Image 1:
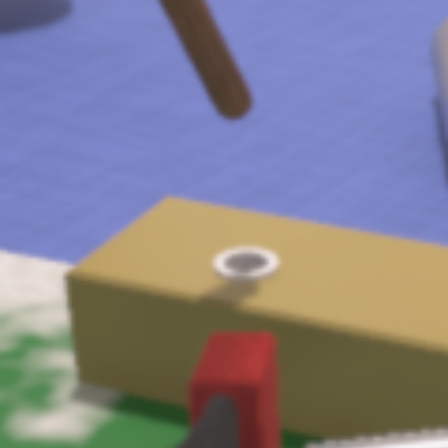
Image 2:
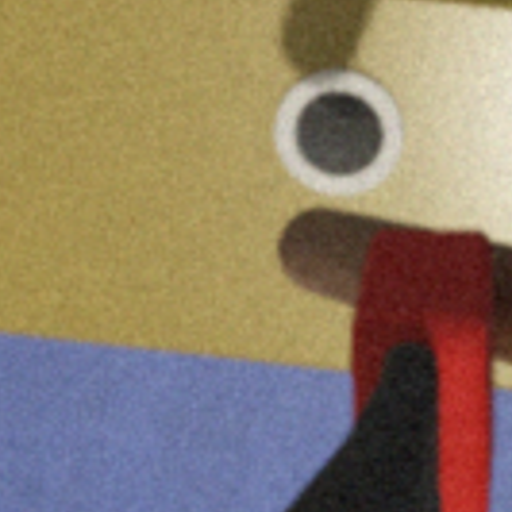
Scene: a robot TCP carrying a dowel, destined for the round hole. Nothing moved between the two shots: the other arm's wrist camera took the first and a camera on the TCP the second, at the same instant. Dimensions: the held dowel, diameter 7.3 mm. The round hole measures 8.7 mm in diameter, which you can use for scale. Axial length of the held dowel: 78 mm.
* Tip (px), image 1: [241, 116]
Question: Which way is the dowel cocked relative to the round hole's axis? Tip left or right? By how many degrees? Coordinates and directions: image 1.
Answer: Right, 22.1 deg
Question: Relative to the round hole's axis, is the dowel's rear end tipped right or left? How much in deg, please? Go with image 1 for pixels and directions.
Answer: Left, 22.1 deg
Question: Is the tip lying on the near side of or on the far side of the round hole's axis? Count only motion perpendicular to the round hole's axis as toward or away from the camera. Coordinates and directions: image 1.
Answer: Far side
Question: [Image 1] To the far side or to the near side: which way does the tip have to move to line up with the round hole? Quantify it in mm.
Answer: Near side, 2 mm
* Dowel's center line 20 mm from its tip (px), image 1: [192, 20]
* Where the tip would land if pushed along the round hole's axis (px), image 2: [341, 151]
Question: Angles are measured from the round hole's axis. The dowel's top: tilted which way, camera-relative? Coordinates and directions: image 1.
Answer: Toward the camera.
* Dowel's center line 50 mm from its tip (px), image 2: [466, 291]
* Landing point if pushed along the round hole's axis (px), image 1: [248, 258]
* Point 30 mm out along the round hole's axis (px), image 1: [238, 112]
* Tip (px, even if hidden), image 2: [312, 247]
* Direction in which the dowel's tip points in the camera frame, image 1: [0.34, 0.69, 0.64]
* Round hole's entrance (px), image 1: [245, 262]
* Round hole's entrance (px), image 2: [339, 134]
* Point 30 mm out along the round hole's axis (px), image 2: [308, 234]
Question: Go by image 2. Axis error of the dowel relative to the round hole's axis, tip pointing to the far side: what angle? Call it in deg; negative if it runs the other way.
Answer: 20.2
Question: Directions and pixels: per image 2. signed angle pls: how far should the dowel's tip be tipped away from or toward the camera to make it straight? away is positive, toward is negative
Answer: -20.2°
